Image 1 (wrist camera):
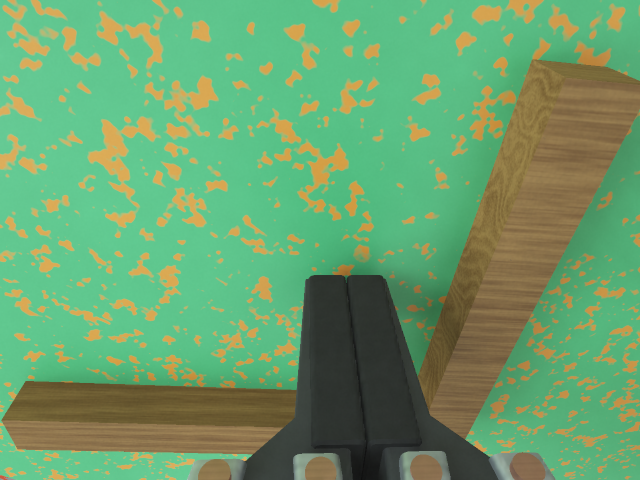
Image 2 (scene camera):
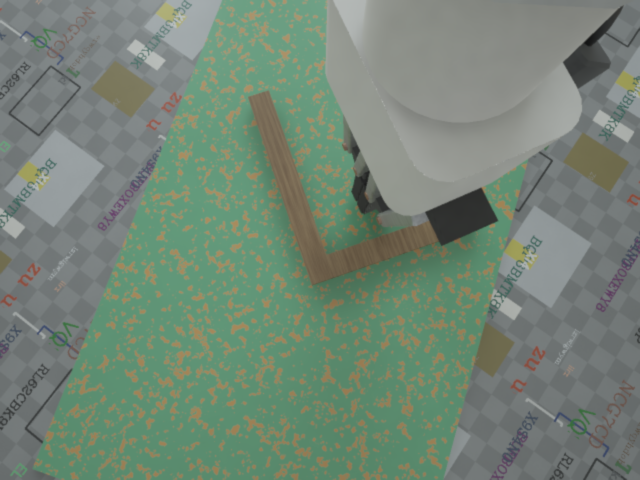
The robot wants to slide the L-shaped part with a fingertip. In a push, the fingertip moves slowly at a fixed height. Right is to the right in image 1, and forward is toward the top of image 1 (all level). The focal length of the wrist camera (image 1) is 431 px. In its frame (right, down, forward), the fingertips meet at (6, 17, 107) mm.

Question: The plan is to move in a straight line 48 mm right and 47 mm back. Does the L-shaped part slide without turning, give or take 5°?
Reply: No.

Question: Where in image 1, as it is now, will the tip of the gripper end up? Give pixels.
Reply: (492, 412)

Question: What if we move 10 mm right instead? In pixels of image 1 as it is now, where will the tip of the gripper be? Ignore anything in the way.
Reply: (384, 308)
